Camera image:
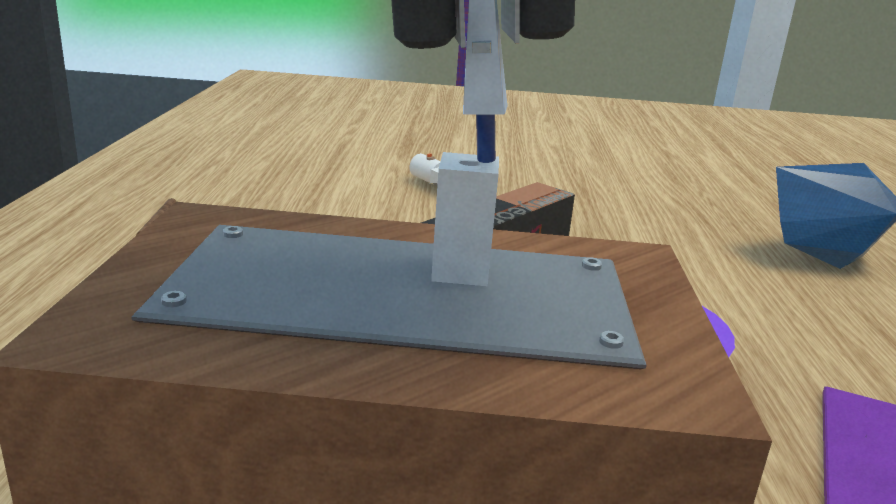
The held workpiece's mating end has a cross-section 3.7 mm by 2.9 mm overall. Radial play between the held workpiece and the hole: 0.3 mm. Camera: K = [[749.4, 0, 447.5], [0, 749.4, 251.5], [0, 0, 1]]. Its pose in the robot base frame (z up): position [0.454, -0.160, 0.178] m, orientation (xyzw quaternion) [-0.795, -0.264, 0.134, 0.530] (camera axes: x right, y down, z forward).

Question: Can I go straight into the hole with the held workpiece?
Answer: No. Swing the held workpiece's tail end 6° to the right and 5° away from the viewer, pivoting on its tip. Twist it 6° anticlockwise, as seen from its tail end. Shift the held workpiece 3.2 mm to the left. Then guide it straight in.
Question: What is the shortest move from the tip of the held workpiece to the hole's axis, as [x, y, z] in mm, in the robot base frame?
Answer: [-2.8, -1.7, 0.0]
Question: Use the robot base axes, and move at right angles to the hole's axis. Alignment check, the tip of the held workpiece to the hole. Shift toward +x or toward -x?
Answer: -x
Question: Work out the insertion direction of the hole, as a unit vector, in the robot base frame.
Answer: [0.00, 0.00, -1.00]
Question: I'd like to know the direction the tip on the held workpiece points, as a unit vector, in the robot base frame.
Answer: [0.05, 0.13, -0.99]
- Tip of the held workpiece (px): (486, 159)
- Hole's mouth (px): (469, 162)
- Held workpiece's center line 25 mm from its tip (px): (483, 30)
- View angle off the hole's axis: 73°
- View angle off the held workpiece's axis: 69°
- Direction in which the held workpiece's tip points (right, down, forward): [0.05, 0.88, 0.47]
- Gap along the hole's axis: 0.8 mm
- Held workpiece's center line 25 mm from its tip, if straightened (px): (498, 28)
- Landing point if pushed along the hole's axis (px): (486, 163)
